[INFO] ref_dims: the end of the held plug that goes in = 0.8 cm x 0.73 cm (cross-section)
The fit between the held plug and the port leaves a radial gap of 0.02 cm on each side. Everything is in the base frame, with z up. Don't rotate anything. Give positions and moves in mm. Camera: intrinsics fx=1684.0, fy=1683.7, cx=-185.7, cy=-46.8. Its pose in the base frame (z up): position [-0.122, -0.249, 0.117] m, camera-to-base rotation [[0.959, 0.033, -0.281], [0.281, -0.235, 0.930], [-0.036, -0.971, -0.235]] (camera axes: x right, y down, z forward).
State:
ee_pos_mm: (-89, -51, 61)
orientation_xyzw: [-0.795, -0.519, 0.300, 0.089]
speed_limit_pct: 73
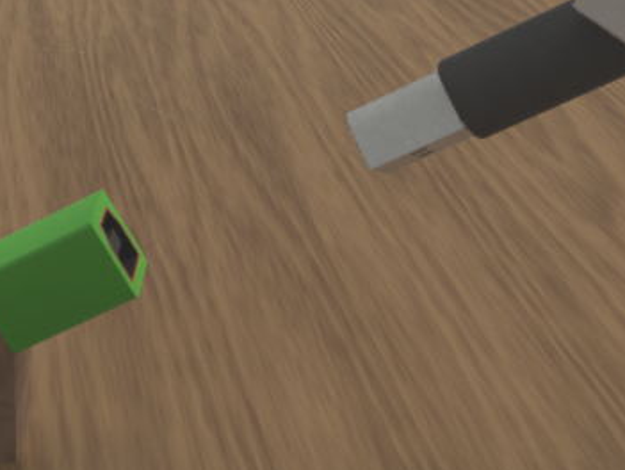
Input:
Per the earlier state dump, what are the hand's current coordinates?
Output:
(-89, -51, 61)
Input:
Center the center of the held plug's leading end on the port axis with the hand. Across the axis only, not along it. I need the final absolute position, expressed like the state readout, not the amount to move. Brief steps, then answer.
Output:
Now at (-89, -51, 61)
Move by (-1, 3, 1)
x: -89 - 1 = -90
y: -51 + 3 = -48
z: 61 + 1 = 62
Answer: (-90, -48, 62)
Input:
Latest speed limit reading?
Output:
73%
